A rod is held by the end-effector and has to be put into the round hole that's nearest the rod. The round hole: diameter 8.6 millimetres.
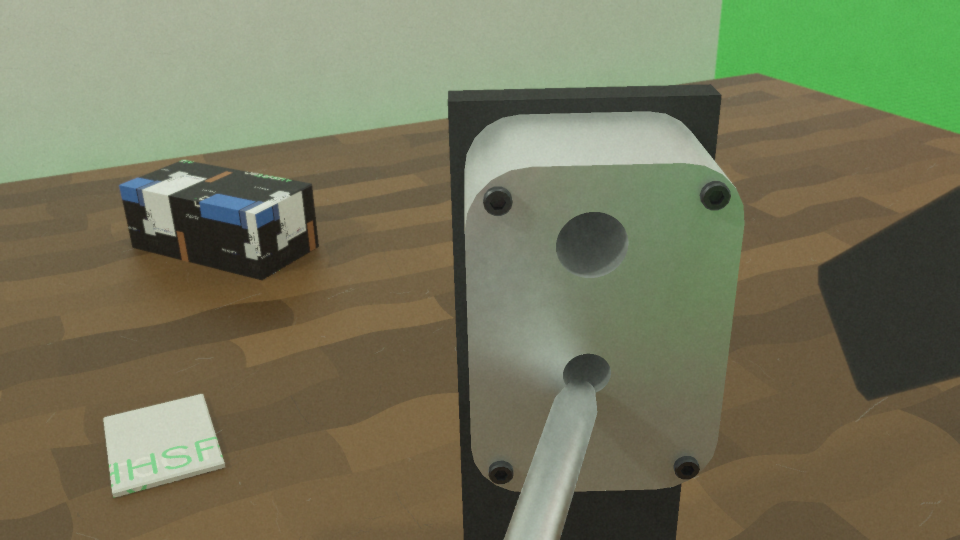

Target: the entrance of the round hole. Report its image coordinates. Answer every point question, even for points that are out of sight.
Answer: (586,374)
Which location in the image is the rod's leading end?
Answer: (580,390)
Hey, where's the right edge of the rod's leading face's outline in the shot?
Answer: (595,390)
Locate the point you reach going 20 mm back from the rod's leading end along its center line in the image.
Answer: (554,470)
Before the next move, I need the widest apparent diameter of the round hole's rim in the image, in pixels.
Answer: 48
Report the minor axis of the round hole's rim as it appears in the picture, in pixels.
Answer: 40
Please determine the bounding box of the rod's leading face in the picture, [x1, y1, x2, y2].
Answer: [566, 379, 595, 401]
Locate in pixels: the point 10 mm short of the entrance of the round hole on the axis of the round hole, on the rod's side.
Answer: (594,406)
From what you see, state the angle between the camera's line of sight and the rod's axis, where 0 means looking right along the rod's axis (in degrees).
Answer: 42
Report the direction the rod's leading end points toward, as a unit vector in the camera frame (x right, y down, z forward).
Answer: [0.30, -0.54, 0.78]
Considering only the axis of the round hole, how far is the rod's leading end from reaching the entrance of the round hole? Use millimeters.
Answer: 1.1 mm
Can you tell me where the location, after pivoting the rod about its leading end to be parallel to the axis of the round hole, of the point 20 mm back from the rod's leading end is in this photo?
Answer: (595,460)
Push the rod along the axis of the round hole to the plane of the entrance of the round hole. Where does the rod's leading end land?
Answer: (580,387)
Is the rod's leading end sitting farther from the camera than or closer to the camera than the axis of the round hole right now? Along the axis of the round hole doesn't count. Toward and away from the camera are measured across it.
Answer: Farther
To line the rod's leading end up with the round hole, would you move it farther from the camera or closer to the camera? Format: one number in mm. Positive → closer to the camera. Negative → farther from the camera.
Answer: +2.5
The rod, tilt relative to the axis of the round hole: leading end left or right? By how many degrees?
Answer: 20° right
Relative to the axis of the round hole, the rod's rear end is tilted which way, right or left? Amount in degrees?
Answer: 20° left
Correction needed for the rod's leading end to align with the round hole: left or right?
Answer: Right
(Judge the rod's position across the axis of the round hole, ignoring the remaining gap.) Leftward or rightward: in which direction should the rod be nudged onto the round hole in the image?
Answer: Rightward
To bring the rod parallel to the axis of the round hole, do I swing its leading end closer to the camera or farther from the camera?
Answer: Farther
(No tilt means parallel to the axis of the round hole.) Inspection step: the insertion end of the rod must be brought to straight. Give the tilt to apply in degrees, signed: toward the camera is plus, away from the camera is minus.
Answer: -4°
